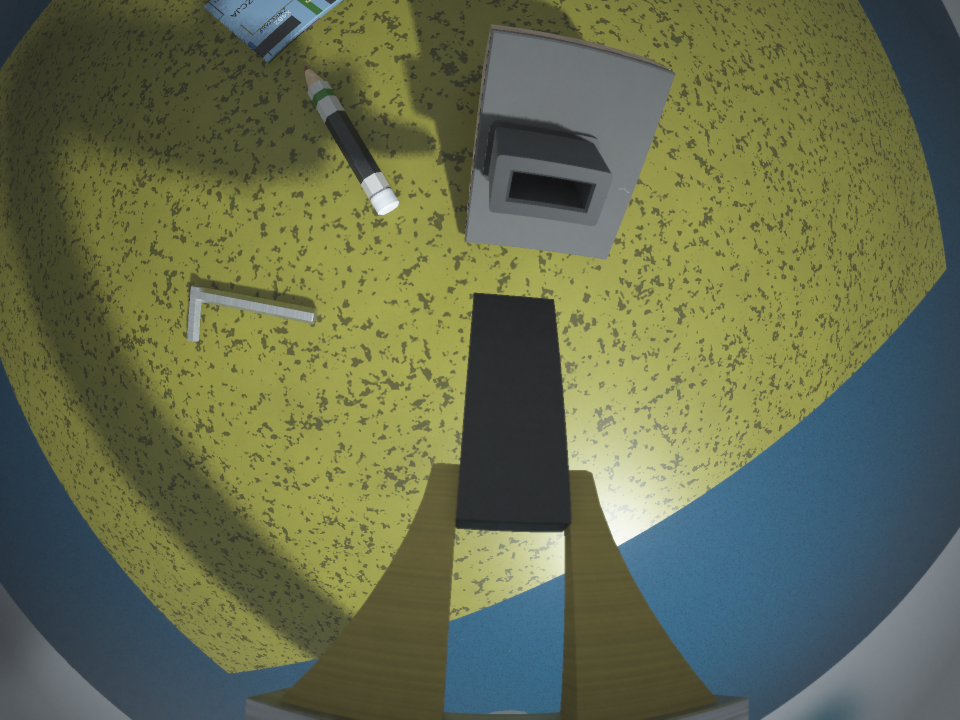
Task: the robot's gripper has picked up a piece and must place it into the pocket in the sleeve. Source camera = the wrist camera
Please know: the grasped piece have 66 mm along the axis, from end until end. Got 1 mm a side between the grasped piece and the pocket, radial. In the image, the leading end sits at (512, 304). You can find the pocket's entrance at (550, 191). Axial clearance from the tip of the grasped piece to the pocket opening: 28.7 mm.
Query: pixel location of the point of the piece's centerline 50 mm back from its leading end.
(513, 460)

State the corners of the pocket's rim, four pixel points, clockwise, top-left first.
(513, 172), (592, 185), (584, 210), (508, 199)

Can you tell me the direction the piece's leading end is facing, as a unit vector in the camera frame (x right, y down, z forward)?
[0.04, -0.79, 0.61]

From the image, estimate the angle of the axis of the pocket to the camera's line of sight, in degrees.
29 degrees

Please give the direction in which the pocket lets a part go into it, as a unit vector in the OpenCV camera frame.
[0.00, -0.79, 0.61]

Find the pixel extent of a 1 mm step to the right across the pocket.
3.1

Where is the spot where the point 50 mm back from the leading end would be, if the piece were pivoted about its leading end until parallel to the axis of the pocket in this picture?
(521, 461)

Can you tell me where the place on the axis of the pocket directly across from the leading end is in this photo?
(564, 243)

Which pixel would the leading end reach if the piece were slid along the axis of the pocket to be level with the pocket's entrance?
(508, 247)

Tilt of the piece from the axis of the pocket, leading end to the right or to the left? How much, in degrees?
Right, 2 degrees

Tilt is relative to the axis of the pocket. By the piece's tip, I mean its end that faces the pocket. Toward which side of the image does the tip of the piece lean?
Right

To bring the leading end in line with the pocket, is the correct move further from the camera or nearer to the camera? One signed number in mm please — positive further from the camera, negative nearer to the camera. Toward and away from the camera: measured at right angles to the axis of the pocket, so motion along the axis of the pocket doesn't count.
-19.9

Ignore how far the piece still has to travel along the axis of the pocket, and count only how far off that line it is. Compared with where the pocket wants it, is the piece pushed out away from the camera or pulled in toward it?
Pushed out

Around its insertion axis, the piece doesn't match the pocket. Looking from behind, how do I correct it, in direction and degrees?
Clockwise by 3°

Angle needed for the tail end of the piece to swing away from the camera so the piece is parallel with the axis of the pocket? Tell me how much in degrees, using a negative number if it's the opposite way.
1
